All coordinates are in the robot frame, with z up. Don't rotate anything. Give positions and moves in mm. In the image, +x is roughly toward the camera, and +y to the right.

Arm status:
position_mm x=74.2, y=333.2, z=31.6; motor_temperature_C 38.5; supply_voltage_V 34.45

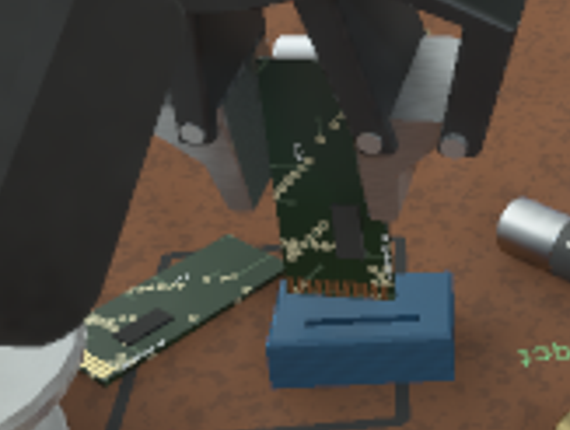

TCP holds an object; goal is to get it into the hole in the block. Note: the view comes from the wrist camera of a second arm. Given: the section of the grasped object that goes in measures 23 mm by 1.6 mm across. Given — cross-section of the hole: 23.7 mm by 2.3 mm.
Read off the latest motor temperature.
38.5 C
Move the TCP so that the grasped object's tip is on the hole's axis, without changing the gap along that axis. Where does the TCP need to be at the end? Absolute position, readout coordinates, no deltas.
x=74.6, y=337.0, z=31.6
